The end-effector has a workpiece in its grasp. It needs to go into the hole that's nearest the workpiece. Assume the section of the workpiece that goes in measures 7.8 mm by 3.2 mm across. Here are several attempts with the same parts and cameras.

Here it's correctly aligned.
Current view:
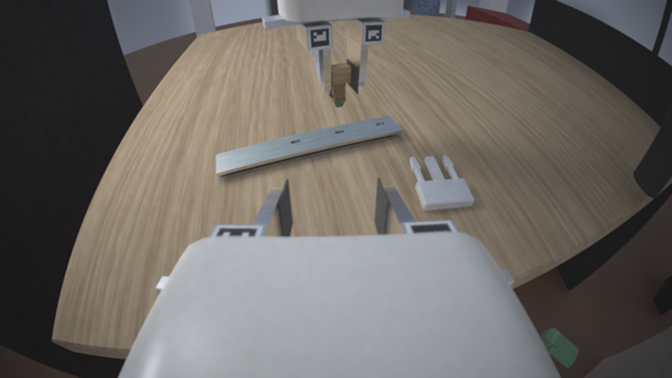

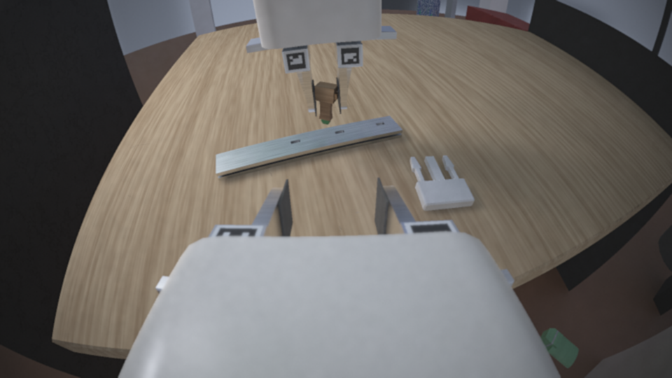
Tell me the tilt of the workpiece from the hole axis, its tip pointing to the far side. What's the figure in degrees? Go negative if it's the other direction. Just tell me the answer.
-1

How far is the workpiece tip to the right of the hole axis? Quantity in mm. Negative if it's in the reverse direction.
-11.7

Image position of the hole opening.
(339, 131)

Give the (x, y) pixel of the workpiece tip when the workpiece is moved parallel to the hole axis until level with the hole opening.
(326, 134)

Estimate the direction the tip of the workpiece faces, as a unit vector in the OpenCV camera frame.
[-0.04, 0.69, 0.72]

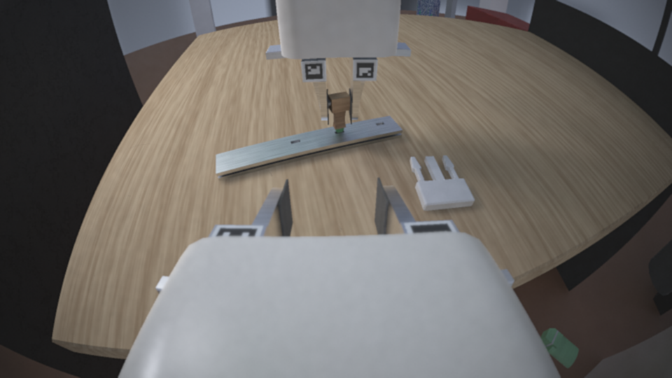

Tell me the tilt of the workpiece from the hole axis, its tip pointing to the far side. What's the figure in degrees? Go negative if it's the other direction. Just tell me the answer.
0

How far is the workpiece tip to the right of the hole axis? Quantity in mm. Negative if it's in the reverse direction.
0.0

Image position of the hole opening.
(339, 131)

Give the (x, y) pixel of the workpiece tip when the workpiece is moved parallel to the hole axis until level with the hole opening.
(339, 131)

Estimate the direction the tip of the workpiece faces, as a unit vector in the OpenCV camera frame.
[0.02, 0.68, 0.73]

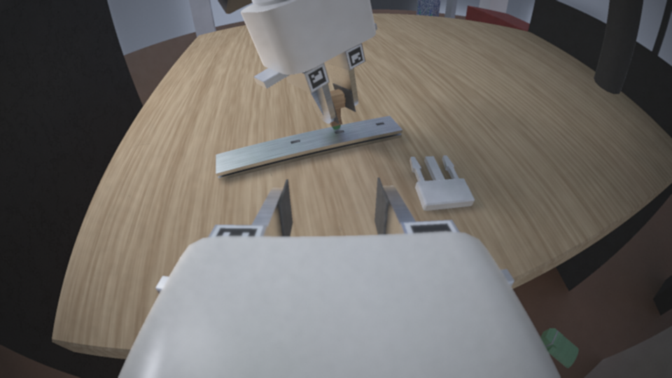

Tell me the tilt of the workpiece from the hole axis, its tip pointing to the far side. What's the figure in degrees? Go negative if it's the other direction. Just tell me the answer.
1

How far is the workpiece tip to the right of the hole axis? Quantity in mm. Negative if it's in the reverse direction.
-2.6

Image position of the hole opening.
(339, 131)

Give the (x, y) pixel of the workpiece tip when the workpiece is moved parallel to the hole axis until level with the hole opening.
(336, 129)

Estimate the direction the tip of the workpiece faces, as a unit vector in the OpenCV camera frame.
[0.08, 0.66, 0.74]

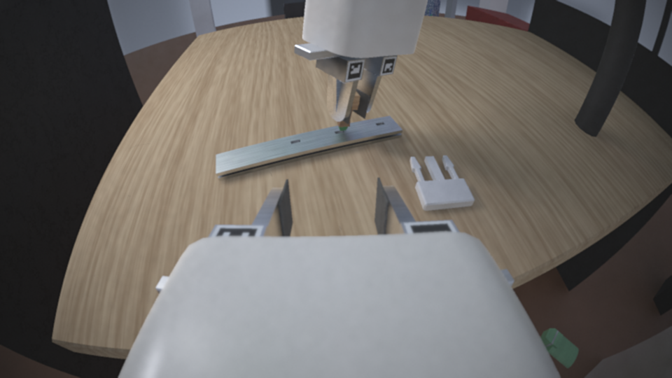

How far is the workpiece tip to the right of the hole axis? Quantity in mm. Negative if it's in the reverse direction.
2.8

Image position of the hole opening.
(339, 131)

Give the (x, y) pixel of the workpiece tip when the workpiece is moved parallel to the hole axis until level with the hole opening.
(342, 131)

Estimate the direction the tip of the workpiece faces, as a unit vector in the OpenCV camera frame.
[-0.13, 0.70, 0.70]

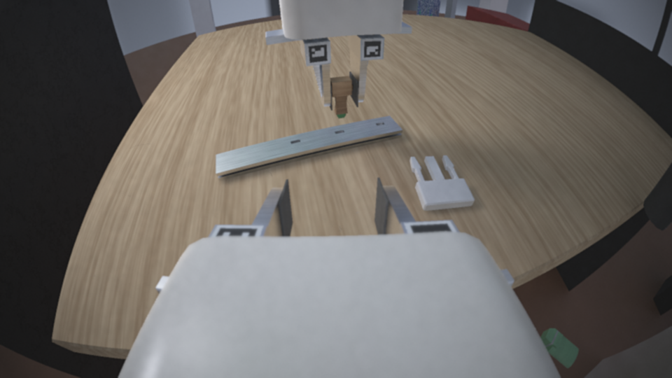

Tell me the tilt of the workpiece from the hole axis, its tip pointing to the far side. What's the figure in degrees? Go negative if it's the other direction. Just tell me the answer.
0

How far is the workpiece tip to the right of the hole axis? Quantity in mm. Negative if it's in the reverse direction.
1.6

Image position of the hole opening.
(339, 131)

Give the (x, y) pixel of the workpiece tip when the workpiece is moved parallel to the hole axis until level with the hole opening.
(341, 131)

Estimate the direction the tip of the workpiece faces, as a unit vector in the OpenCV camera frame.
[0.03, 0.68, 0.74]

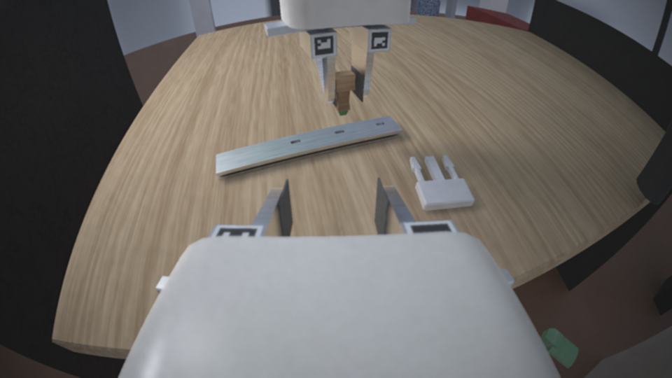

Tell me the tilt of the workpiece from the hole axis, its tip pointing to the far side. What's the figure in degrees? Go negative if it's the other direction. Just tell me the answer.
-2

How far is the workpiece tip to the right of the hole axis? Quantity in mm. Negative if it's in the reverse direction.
3.0

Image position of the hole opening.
(339, 131)

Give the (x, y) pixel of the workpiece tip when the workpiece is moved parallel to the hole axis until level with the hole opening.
(343, 137)

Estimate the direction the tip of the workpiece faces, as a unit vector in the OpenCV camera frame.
[0.01, 0.70, 0.71]

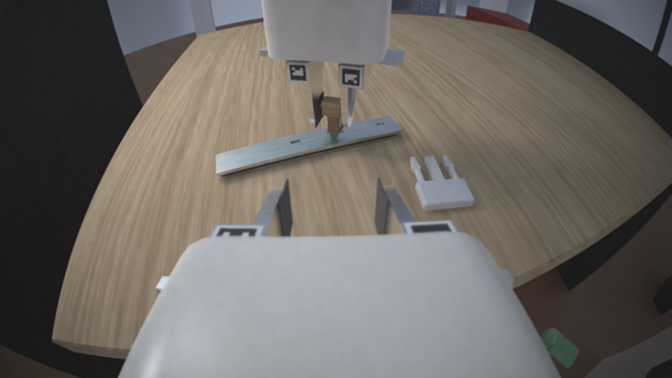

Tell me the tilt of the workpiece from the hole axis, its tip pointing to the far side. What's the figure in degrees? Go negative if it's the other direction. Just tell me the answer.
0

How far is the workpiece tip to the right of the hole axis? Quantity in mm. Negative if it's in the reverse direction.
-5.0

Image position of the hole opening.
(339, 131)

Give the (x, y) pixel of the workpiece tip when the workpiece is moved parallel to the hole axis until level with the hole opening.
(333, 136)

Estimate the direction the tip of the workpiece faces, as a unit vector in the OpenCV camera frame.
[0.02, 0.68, 0.73]
